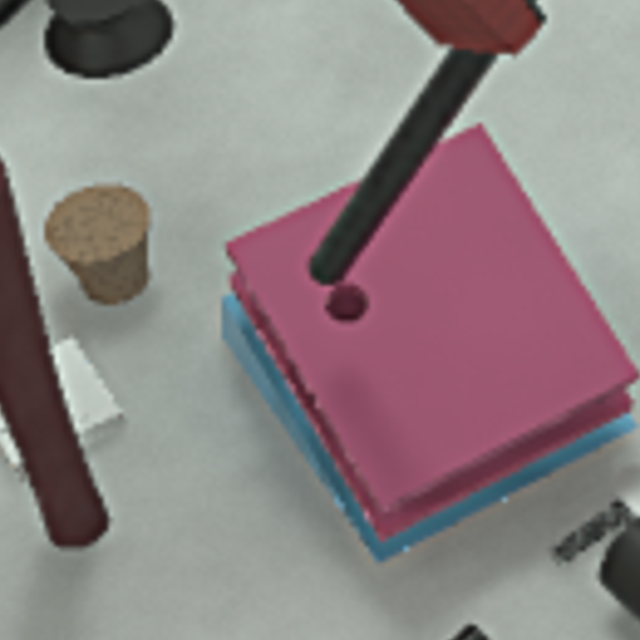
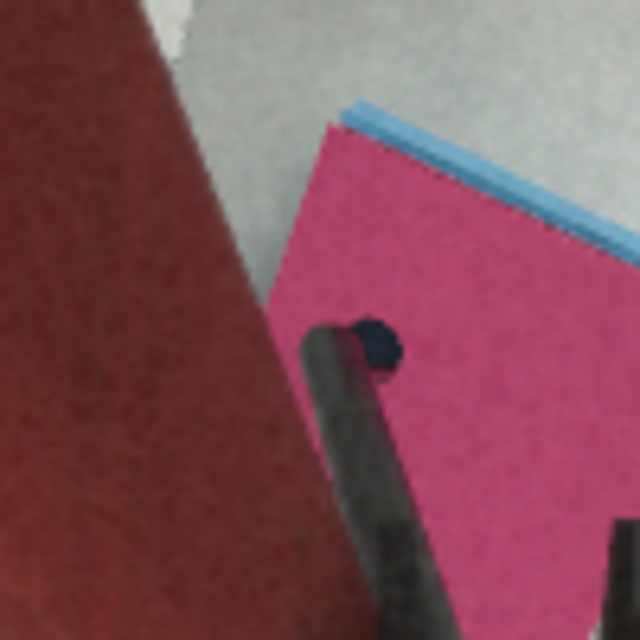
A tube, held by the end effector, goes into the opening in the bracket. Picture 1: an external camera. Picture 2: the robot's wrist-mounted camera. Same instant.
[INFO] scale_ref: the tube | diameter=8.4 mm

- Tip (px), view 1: (327, 268)
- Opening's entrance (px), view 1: (346, 303)
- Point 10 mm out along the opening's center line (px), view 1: (346, 283)
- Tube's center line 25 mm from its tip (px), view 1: (362, 216)
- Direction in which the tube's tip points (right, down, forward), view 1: [-0.47, 0.44, 0.77]
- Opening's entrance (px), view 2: (370, 352)
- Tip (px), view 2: (330, 354)
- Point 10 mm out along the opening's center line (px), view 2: (364, 361)
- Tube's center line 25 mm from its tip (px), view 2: (352, 427)
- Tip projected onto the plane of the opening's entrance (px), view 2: (345, 336)
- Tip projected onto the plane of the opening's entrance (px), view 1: (328, 309)
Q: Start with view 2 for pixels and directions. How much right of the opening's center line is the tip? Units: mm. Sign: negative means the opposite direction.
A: -3
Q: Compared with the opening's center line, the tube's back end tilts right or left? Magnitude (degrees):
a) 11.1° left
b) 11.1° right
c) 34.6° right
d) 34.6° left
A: b
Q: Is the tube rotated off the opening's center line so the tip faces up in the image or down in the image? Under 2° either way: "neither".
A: Up
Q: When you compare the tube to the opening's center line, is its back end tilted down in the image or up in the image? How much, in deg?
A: 12.4° down
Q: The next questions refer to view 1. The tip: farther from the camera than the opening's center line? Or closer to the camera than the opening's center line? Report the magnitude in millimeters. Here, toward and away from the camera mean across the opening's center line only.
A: 1 mm closer
